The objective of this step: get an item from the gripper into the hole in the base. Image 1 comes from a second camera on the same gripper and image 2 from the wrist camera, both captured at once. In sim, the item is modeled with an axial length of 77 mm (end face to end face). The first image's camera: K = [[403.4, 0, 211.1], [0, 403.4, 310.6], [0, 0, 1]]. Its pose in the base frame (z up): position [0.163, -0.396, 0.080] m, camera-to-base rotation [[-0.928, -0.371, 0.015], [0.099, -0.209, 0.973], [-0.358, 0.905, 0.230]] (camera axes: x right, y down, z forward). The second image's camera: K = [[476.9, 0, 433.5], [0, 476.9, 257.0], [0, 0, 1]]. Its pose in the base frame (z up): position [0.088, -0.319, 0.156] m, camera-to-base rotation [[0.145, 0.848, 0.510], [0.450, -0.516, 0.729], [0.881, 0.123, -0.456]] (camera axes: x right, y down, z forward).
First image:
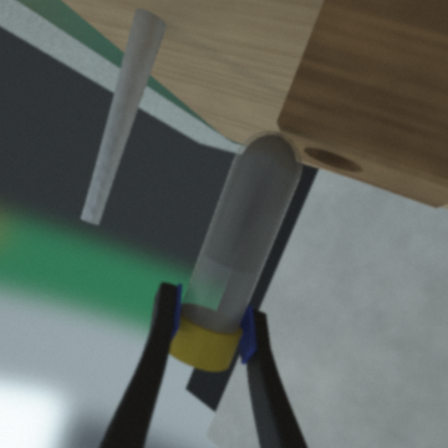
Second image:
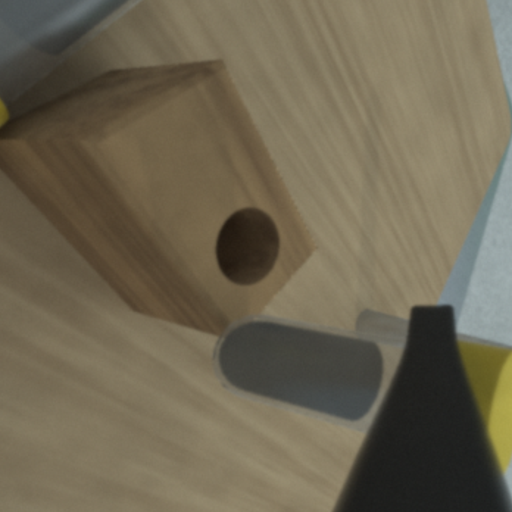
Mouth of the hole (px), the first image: (332, 160)
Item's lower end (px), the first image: (280, 134)
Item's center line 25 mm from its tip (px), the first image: (249, 212)
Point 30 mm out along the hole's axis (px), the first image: (297, 241)
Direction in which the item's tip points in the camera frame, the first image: [0.34, -0.89, -0.28]
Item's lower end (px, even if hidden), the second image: (228, 349)
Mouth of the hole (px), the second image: (249, 246)
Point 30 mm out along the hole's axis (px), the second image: (335, 260)
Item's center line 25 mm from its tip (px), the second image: (302, 366)
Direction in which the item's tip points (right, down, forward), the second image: [-0.90, -0.09, 0.42]
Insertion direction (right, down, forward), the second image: [-0.88, -0.12, 0.46]
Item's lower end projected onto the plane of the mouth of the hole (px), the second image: (222, 347)
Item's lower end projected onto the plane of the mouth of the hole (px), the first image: (283, 126)
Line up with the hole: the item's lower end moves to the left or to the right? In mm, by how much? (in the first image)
19.0 mm right
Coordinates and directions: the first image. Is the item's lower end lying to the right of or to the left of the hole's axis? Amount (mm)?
19.0 mm left
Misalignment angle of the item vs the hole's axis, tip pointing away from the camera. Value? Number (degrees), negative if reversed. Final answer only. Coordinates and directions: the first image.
-3.2
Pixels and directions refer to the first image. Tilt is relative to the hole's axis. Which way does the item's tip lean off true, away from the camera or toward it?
Toward
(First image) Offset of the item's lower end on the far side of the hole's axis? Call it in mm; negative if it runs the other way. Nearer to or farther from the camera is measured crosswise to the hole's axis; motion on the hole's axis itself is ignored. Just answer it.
-20.6
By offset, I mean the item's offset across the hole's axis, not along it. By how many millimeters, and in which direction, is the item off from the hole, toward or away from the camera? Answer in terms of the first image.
20.6 mm toward the camera
